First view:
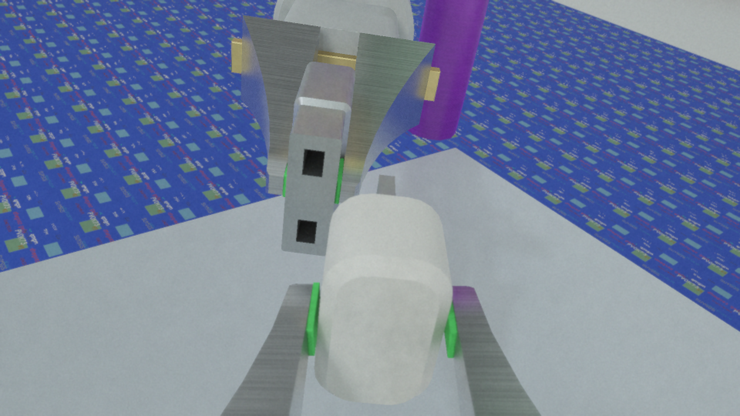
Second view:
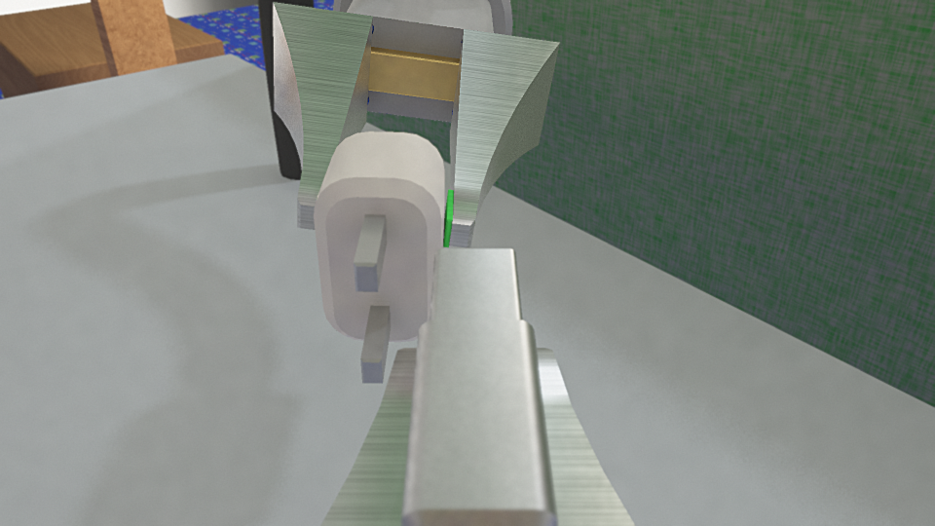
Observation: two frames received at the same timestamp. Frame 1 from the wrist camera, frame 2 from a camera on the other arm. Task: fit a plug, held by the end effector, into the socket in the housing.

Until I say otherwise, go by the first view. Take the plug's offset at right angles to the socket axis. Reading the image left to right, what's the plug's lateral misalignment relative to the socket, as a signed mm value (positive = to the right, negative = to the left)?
+19.4 mm
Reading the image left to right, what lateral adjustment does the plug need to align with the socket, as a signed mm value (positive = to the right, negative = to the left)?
-19.4 mm
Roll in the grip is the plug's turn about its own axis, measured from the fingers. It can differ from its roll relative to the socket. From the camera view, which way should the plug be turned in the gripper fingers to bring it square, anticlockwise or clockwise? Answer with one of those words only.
anticlockwise
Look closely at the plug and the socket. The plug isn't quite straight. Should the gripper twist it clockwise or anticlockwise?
clockwise
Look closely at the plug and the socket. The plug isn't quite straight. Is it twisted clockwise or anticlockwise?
anticlockwise
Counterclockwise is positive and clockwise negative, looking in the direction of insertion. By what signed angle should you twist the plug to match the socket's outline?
-2°
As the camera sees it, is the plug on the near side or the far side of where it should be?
the far side
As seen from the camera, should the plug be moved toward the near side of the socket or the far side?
near
